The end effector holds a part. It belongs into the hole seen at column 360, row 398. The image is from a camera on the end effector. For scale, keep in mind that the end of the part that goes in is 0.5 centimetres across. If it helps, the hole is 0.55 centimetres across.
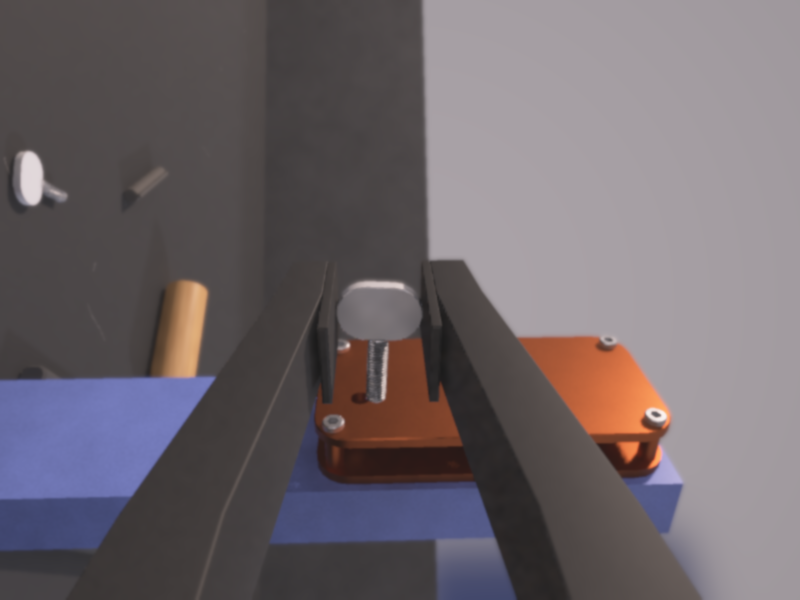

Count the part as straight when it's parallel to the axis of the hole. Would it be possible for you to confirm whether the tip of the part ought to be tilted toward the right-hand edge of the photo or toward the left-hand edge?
It ought to be tilted toward the right-hand edge.

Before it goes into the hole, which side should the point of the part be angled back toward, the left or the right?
It should be angled back toward the right.

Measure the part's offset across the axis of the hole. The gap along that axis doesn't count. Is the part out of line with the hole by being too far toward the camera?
Yes

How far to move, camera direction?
12.9 mm away from the camera.

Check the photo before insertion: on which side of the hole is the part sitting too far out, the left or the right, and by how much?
The right, 4.0 mm

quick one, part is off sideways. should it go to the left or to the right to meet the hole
to the left

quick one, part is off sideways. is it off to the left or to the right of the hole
to the right
